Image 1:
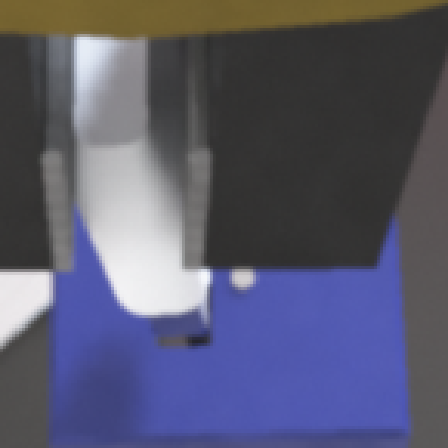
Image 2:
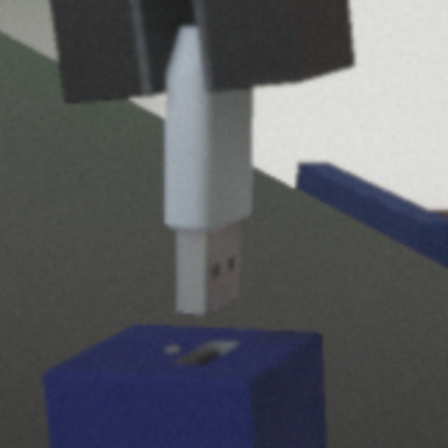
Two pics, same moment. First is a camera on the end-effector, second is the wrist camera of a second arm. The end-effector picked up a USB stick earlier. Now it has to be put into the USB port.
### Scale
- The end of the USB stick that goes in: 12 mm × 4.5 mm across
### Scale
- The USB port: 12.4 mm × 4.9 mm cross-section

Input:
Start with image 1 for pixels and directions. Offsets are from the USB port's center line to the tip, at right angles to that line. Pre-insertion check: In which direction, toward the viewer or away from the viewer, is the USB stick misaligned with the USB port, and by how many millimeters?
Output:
Toward the viewer, 1.4 mm

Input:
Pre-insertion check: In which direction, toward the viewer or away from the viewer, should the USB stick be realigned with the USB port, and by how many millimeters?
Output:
Away from the viewer, 1.4 mm

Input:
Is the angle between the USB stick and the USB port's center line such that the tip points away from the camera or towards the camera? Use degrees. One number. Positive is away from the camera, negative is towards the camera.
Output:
0

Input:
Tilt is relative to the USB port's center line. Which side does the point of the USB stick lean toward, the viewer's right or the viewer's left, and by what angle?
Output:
The viewer's right, 5°

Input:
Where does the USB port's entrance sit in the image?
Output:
[182, 280]

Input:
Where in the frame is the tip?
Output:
[180, 269]

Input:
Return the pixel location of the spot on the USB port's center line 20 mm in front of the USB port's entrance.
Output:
[173, 188]

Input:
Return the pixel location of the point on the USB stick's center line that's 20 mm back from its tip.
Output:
[148, 175]

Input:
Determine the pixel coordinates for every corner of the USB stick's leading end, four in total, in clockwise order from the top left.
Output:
[153, 205], [205, 202], [208, 335], [154, 338]

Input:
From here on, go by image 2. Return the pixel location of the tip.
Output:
[208, 305]

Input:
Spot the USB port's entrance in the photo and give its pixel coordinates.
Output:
[207, 352]

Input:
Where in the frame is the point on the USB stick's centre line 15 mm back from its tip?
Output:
[209, 198]

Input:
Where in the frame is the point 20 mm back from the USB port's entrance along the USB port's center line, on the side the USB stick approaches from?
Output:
[197, 209]

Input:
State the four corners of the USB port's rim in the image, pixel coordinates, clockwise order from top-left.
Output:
[172, 363], [209, 341], [240, 342], [205, 365]

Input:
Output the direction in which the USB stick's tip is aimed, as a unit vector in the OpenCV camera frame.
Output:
[-0.04, 0.95, 0.31]

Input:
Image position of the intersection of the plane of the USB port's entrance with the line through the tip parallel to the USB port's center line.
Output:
[211, 350]

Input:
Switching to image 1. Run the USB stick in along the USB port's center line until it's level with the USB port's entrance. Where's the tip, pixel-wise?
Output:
[183, 295]

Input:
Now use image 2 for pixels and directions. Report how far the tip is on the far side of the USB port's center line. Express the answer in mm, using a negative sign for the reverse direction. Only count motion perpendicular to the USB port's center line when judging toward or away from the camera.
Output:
1.3

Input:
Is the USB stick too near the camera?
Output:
No
